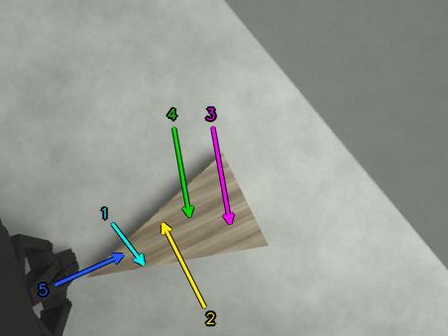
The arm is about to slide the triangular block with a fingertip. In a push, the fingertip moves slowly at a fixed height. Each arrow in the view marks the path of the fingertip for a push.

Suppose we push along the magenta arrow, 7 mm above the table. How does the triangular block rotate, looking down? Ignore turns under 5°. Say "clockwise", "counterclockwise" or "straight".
clockwise
